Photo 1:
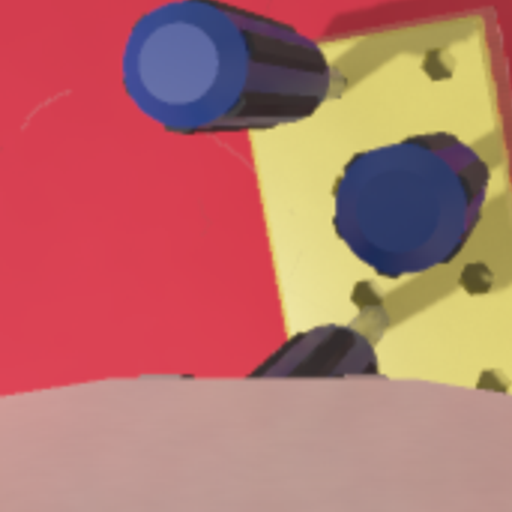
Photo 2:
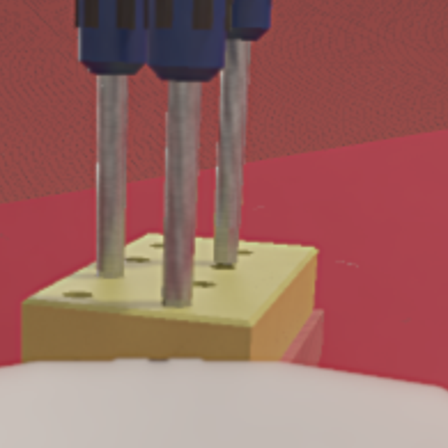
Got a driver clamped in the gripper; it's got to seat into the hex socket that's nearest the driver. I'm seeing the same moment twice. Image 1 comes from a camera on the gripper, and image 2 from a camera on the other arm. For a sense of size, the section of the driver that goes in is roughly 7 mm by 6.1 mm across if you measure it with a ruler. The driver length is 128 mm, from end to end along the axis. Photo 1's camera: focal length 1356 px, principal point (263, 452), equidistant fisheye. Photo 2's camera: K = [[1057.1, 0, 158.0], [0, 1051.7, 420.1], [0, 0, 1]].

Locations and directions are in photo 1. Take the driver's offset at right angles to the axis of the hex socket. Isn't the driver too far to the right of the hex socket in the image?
Yes
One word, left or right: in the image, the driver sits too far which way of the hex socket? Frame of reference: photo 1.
right
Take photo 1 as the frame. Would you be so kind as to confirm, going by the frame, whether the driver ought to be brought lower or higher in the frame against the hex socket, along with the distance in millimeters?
Higher, 5.0 mm
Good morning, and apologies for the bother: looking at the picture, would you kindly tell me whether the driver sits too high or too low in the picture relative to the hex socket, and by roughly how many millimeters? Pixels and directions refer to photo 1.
Too low, by 5.0 mm
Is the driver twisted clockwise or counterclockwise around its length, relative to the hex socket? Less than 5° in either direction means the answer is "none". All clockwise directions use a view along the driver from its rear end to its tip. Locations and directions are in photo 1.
Clockwise
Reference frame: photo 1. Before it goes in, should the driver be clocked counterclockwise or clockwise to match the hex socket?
counterclockwise
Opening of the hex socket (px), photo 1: (367, 295)
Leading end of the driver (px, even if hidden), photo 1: (374, 319)
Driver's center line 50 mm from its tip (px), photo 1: (339, 361)
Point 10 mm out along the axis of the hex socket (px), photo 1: (361, 302)
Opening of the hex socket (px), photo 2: (222, 267)
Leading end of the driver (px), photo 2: (225, 262)
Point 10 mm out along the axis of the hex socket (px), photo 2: (224, 228)
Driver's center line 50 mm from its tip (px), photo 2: (235, 64)
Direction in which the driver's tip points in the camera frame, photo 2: [-0.03, 0.94, 0.34]
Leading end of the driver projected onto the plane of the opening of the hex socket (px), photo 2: (225, 263)
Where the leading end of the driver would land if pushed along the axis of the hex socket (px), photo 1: (374, 319)
